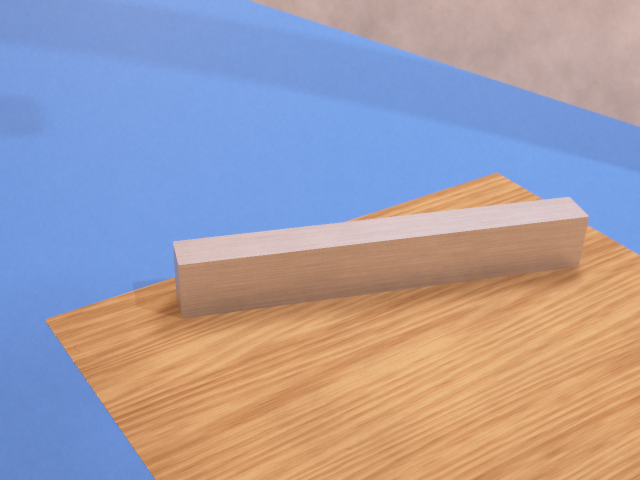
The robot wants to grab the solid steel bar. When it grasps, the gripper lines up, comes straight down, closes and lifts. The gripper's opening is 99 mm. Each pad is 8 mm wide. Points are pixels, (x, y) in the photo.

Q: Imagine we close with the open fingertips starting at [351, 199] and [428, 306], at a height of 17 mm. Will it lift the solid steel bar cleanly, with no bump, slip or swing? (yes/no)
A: yes
